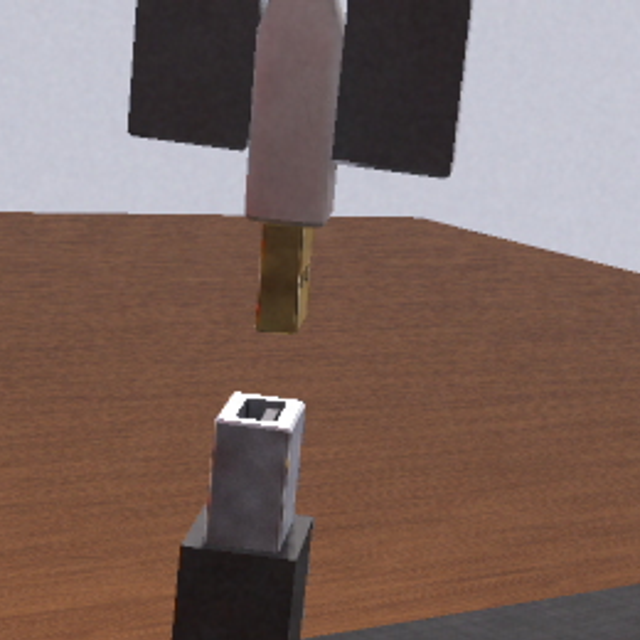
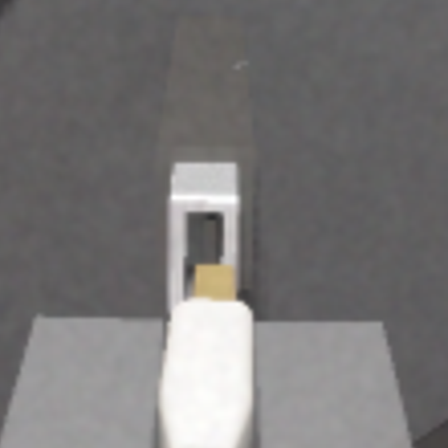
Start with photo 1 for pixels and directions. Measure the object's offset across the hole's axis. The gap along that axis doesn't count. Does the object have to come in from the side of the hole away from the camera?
No
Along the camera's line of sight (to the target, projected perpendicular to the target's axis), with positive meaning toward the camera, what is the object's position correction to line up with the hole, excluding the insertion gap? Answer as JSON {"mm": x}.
{"mm": -2.6}
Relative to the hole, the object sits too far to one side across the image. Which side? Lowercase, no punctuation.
right
